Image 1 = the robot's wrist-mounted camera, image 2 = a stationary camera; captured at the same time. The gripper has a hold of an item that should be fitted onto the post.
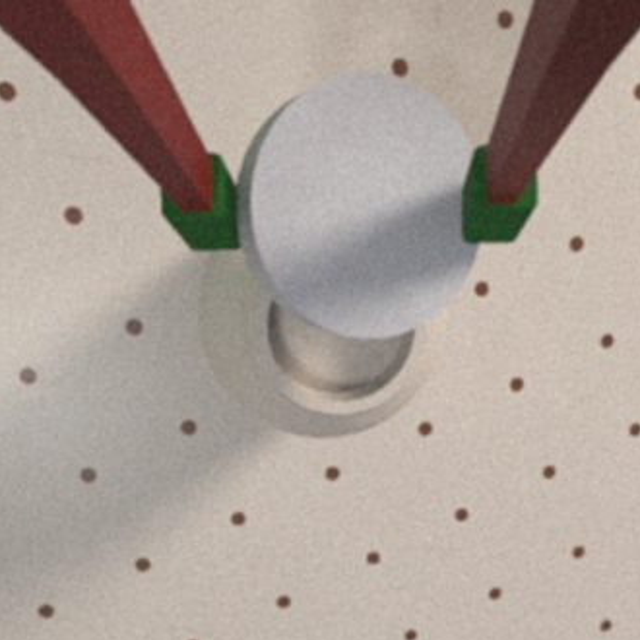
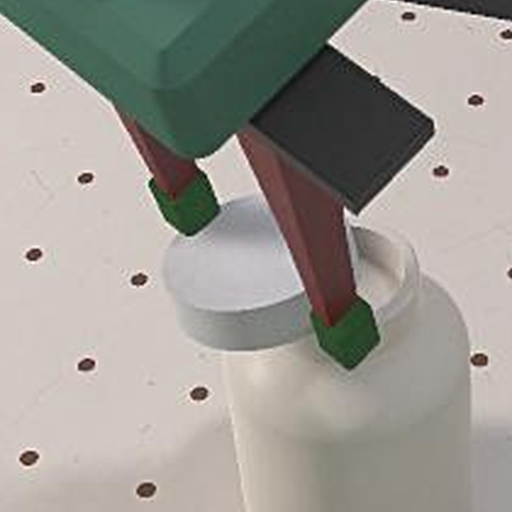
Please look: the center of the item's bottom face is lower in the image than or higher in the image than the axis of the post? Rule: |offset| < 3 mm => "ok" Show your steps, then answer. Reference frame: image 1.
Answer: Leading end at (350, 214), post at (342, 328)
Gap along the axis ≈ 11.9 mm
Pushed straight on, it lands at (340, 216)
Its miss has a component of 111.2 px toward the top of the picture
Scale that way ≈ 4.87 px/mm
Offset = 111.2 / 4.87 = 22.8 mm
=> Higher
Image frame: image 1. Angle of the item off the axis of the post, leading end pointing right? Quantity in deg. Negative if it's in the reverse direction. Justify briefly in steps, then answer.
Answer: Leading end at (350, 214)
10 mm back along its center line: (370, 212)
If it were straight, that would be at (359, 212)
The difference has a component of 11.4 px right
At about 5.46 px/mm, that's 11.4 / 5.46 = 2.1 mm
Its tail end leans asin(2.1 / 10) = 12° that way, so its leading end points left
=> -12
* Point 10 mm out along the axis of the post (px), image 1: (349, 333)
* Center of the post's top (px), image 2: (339, 271)
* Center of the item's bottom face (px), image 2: (267, 289)
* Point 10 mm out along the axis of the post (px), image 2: (336, 242)
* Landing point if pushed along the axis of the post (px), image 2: (272, 323)
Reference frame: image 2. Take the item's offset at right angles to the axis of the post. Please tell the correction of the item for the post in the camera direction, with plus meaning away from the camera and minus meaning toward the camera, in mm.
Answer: +14.8 mm
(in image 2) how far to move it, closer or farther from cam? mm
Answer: farther, 14.8 mm
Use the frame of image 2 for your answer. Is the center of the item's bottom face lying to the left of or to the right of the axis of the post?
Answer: Left
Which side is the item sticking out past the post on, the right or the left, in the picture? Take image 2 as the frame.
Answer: left
